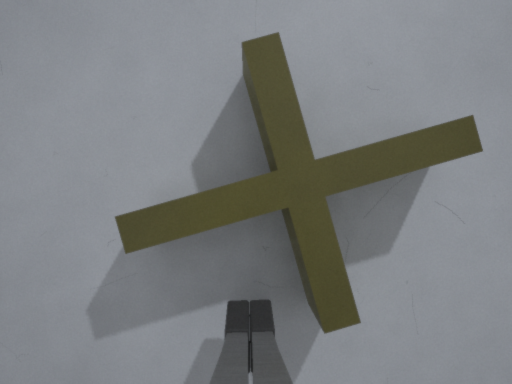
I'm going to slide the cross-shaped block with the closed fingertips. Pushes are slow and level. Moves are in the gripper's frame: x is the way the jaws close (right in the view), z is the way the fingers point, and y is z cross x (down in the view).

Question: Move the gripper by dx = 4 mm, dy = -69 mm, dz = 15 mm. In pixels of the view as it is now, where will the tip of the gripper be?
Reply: (254, 158)

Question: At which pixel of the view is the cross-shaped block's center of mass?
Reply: (295, 184)

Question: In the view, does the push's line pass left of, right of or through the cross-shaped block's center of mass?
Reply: Left of it

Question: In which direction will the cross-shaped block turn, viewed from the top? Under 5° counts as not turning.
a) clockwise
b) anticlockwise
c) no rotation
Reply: a

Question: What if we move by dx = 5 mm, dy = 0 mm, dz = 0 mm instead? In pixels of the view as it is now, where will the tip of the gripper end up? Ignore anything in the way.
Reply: (261, 319)

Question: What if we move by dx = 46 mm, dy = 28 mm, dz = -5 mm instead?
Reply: (355, 379)
